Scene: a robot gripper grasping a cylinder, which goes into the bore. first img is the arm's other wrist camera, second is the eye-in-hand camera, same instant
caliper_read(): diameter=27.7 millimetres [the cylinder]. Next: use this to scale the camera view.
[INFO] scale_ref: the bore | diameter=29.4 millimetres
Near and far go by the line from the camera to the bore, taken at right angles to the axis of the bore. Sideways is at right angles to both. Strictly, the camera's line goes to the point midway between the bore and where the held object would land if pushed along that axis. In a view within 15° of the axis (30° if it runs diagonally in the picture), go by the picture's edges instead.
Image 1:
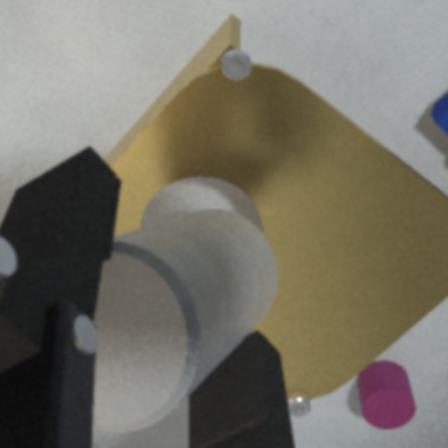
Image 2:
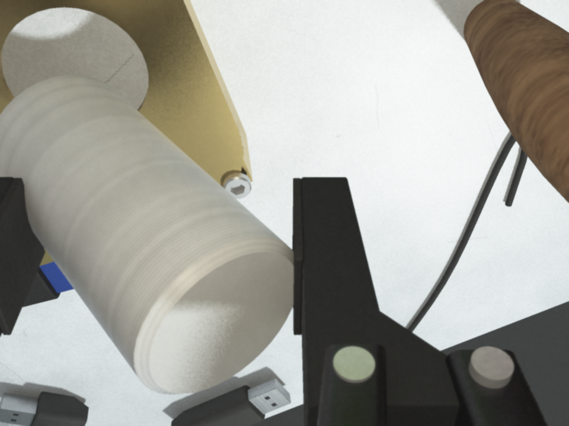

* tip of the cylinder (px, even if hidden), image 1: (217, 272)
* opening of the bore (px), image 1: (201, 230)
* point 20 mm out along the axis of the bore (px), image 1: (196, 284)
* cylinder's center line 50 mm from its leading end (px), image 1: (124, 328)
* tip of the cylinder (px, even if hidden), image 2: (61, 140)
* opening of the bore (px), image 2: (75, 76)
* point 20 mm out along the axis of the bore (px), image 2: (62, 128)
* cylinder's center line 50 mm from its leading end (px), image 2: (205, 299)
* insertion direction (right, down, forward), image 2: [-0.12, -0.63, 0.76]
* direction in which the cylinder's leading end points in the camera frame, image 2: [-0.62, -0.53, 0.58]
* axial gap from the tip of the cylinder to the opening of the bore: 17 mm
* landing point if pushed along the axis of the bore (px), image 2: (72, 95)
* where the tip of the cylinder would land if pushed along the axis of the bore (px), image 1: (219, 226)

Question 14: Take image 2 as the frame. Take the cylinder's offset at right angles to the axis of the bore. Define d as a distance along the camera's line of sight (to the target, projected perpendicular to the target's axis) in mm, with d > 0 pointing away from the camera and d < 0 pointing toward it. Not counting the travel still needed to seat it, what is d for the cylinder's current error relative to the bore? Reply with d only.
4

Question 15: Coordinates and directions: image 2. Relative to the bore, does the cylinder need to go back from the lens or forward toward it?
Forward toward the lens, 4 mm.

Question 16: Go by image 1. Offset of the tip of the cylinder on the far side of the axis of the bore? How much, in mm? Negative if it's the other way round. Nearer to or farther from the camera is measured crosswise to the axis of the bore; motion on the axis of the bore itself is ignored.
-1
